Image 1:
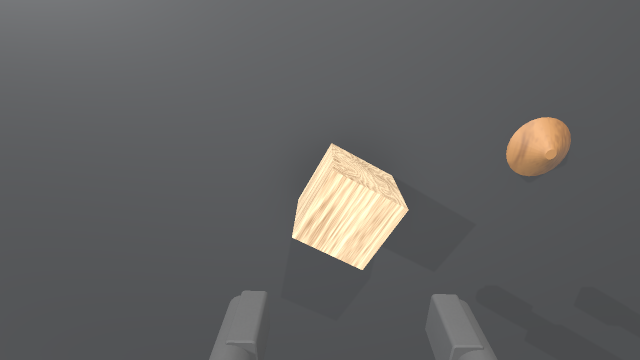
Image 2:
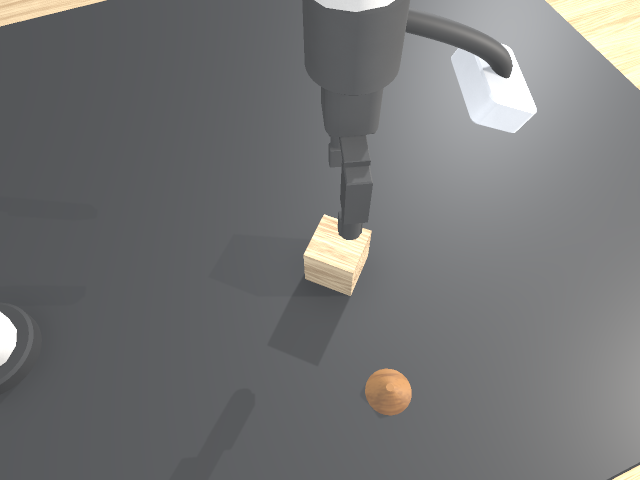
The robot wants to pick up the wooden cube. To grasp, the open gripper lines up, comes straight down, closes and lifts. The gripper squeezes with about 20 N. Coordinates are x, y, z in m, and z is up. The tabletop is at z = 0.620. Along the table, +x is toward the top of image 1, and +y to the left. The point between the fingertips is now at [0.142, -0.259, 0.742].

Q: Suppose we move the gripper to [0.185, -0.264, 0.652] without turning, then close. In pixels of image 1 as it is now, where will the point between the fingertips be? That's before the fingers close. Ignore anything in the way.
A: [348, 138]

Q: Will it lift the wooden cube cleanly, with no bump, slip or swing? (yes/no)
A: no
